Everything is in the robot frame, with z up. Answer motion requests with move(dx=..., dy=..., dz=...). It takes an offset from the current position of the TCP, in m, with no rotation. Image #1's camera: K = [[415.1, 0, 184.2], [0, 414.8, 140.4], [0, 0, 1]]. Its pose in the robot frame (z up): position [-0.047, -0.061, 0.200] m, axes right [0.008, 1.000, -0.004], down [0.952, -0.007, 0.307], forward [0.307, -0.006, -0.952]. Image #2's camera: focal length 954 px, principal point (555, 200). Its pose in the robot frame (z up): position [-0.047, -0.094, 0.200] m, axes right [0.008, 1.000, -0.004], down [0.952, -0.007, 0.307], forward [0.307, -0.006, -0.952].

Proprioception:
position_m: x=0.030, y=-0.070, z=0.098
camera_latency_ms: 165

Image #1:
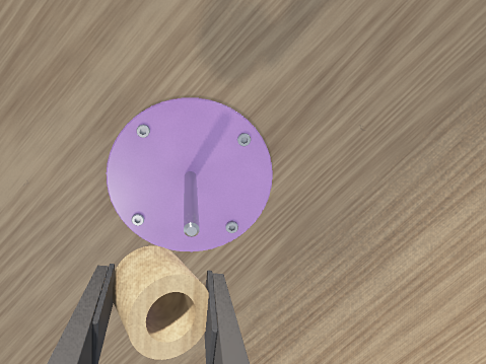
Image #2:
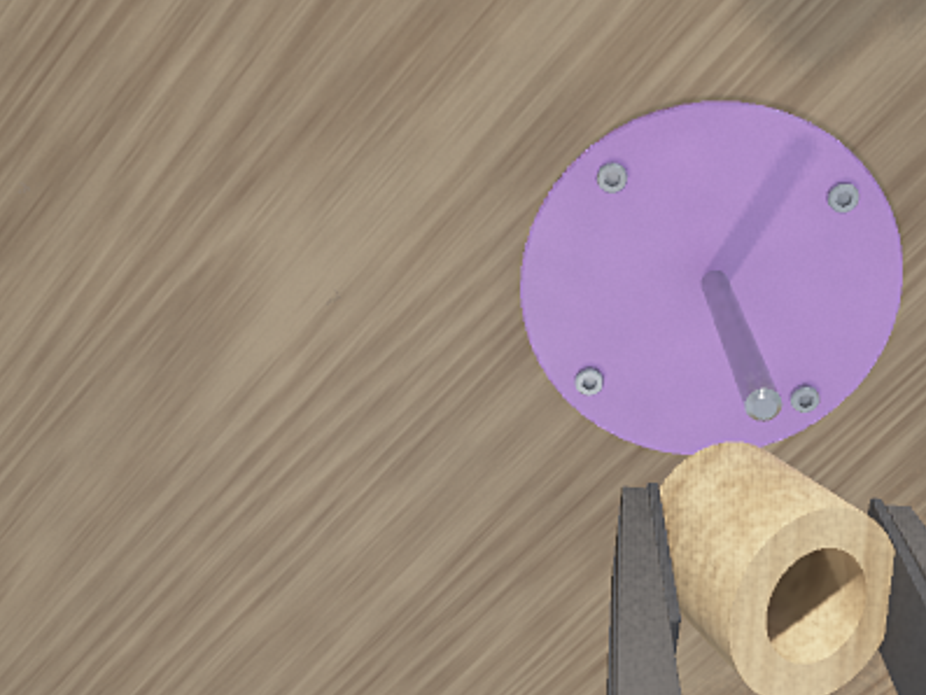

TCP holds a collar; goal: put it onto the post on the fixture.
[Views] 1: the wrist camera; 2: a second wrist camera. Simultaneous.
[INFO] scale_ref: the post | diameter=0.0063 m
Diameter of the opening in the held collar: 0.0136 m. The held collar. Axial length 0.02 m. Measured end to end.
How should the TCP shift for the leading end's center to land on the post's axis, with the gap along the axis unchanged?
move(dx=0.004, dy=0.014, dz=0.000)
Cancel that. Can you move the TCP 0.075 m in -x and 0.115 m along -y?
move(dx=-0.075, dy=-0.115, dz=0.000)
